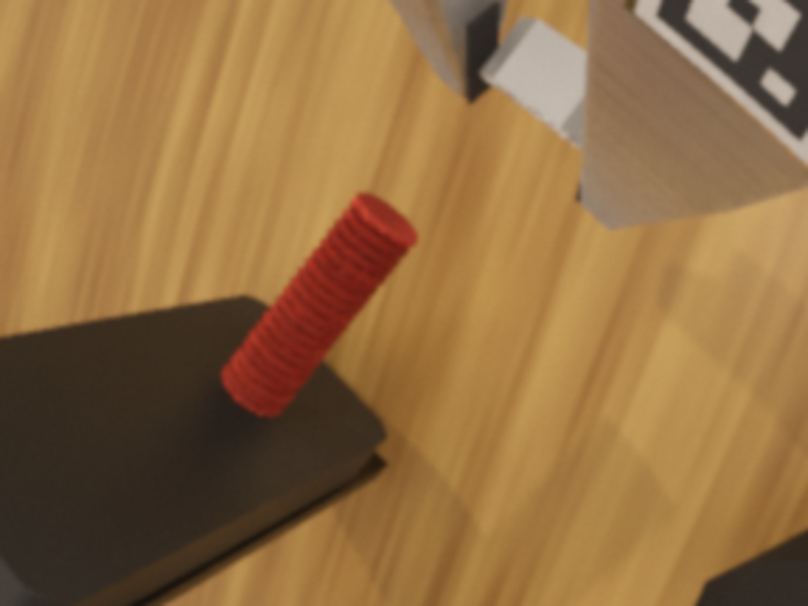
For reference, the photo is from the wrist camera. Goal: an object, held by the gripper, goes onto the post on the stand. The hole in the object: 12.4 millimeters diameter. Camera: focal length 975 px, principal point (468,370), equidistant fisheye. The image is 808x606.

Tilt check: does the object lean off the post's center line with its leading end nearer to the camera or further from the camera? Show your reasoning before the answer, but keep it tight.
If it were straight, the object would be seen about 84° from end-on
It's seen about 91° from end-on
Its rear end leans 91 - 84 = 7° further from the camera, so its leading end points nearer to the camera
So: nearer
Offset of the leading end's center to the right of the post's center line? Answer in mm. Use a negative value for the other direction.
7.7
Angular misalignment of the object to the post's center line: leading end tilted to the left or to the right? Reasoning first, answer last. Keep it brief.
Leading end at (539,117)
10 mm back along its center line: (582,60)
If it were straight, that would be at (586,63)
The difference has a component of 4.0 px to the left
At about 7.27 px/mm, that's 4.0 / 7.27 = 0.6 mm
Its rear end leans asin(0.6 / 10) = 3° that way, so its leading end points to the right
So: right
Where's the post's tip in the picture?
(388,215)
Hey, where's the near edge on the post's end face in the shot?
(380,223)
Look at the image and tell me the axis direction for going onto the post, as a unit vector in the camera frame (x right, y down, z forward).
[-0.62, 0.70, 0.34]
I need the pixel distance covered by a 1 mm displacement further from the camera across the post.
1.9
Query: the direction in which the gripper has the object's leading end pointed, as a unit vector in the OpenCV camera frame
[-0.59, 0.78, 0.23]
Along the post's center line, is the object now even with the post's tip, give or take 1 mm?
no
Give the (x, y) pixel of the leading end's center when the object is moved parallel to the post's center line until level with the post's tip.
(426,252)
